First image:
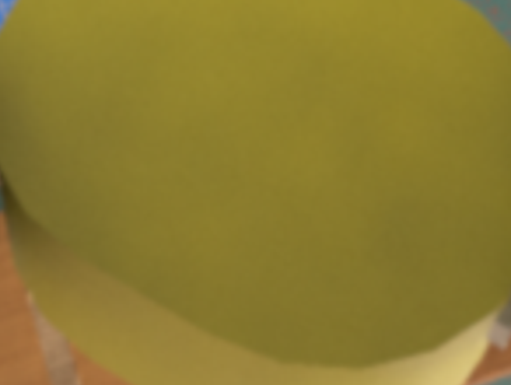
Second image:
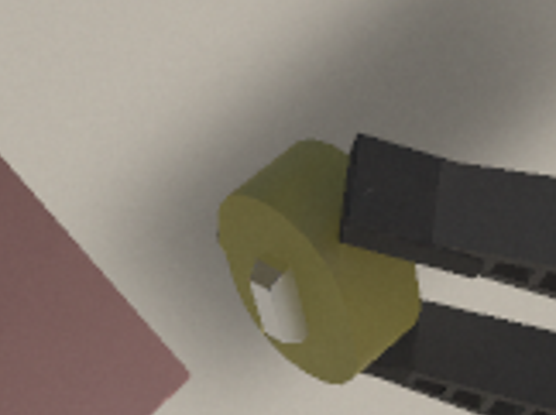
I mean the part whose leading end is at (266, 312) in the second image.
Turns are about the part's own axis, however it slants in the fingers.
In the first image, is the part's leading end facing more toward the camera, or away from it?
away

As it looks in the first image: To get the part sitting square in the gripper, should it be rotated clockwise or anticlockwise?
anticlockwise

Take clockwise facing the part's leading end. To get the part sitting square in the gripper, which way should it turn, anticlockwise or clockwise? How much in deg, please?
clockwise, 32°
